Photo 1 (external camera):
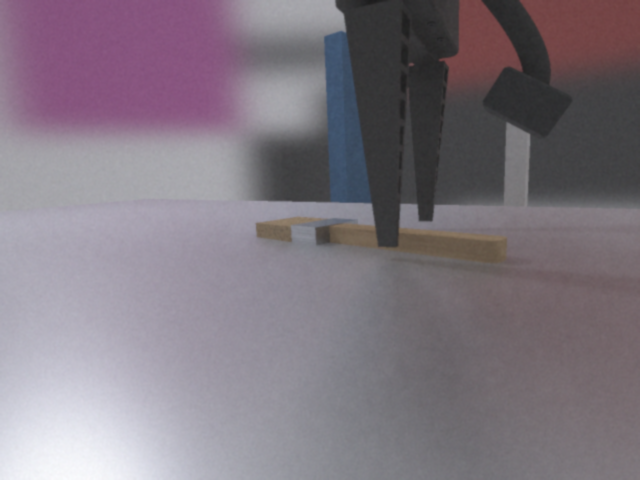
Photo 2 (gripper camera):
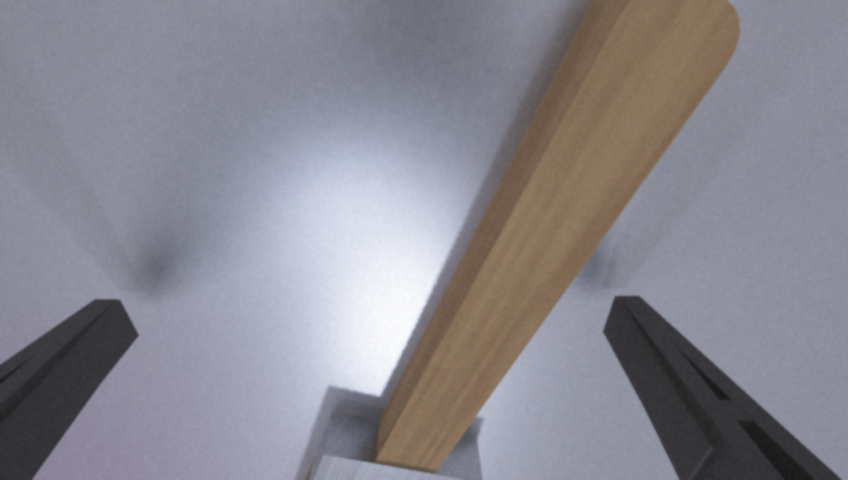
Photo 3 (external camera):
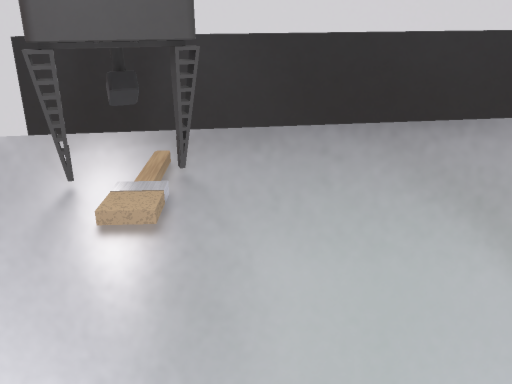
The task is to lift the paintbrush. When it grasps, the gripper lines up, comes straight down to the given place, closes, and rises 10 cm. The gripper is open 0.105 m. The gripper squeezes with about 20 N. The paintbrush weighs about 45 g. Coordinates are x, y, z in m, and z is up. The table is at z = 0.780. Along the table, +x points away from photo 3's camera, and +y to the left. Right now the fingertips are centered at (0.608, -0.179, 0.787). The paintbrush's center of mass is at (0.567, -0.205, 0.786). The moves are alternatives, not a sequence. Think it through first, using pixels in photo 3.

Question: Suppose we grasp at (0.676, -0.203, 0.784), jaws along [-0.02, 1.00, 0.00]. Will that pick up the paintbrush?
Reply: Open fingertips: (119, 159) and (209, 158)
Their height above the table: 0.004 m
Way in: clear.
The fingers overlap it by 0.008 m from their tips.
Width at the pads: 0.017 m
Once gripped, the pads press on it head-on.
Weight: about 45 g
Center of mass: (144, 186), 0.109 m horizontally from the middle of where it's gripped
The pads can hold that.
Answer: Yes.

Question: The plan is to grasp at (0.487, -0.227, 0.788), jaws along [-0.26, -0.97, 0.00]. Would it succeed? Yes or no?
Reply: Open fingertips: (89, 210) and (213, 222)
Their height above the table: 0.008 m
Way in: clear.
The fingers overlap it by 0.004 m from their tips.
They meet a corner or a slope.
That's too steep for friction to hold.
Answer: No

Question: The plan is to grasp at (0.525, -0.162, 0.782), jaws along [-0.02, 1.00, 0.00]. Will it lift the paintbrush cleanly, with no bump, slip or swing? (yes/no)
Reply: Open fingertips: (21, 208) and (145, 206)
Their height above the table: 0.002 m
Way in: a finger hits the paintbrush at (143, 197).
Answer: no

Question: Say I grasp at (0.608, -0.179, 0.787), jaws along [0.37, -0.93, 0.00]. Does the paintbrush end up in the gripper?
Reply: Open fingertips: (73, 179) and (179, 167)
Their height above the table: 0.007 m
Way in: clear.
The fingers overlap it by 0.005 m from their tips.
Width at the pads: 0.018 m
Once gripped, the pads press on it head-on.
Weight: about 45 g
Center of mass: (144, 186), 0.051 m horizontally from the middle of where it's gripped
The pads can hold that.
Answer: Yes

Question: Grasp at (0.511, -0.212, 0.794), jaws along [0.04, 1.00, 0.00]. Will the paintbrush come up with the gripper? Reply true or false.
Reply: Open fingertips: (73, 199) and (200, 199)
Their height above the table: 0.014 m
Way in: clear.
Between the pads: nothing. They close 0.002 m short of it.
Answer: false
